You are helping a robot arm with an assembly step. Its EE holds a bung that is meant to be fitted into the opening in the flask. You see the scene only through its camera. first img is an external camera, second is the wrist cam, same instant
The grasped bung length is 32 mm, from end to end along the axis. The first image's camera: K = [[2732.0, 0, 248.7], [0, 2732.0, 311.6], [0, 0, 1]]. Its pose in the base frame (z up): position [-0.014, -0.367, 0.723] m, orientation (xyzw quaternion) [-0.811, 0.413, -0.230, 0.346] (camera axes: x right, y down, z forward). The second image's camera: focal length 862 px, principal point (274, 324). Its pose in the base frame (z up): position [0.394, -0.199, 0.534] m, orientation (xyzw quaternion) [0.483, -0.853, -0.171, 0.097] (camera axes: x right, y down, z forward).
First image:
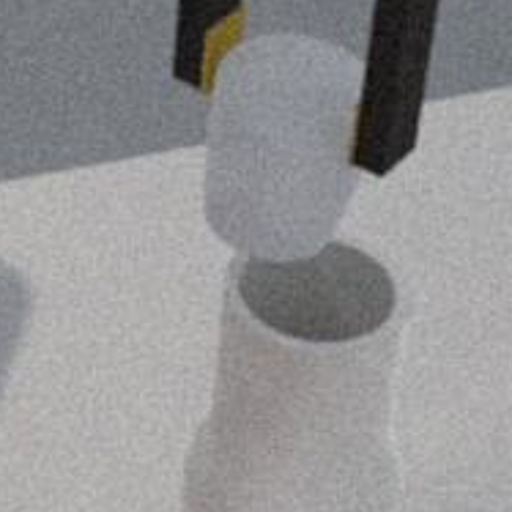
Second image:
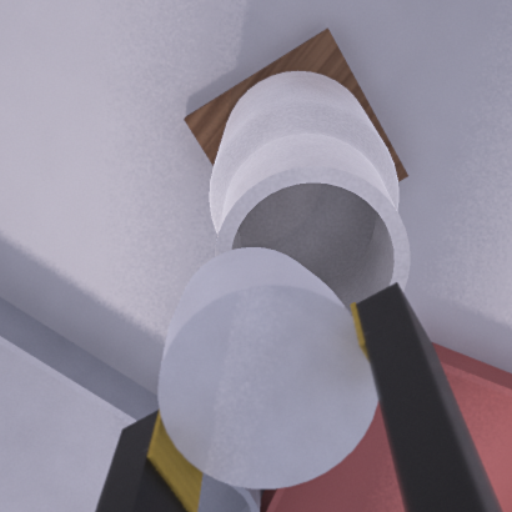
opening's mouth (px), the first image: (317, 289)
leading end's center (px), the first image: (269, 213)
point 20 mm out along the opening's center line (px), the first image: (328, 209)
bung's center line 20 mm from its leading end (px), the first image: (289, 137)
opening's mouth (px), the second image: (312, 263)
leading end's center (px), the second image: (251, 317)
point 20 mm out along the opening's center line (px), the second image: (317, 301)
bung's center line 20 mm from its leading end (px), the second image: (262, 360)
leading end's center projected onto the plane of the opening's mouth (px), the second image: (252, 294)
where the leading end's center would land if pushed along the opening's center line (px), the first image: (264, 260)

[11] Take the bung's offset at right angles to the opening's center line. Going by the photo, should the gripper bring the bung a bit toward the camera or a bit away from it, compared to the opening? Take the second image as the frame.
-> A bit toward the camera, 6 mm.

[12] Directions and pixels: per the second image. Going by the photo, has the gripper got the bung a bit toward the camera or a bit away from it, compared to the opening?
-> A bit away from the camera, 6 mm.

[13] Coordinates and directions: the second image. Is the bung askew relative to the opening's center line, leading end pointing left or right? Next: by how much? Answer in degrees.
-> 6 deg left

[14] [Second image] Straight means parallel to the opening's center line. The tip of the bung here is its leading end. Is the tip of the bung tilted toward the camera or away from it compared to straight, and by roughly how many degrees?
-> Away from the camera, 3°

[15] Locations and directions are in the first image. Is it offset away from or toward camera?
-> Away

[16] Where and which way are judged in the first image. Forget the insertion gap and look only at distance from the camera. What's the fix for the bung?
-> Move it toward the camera.
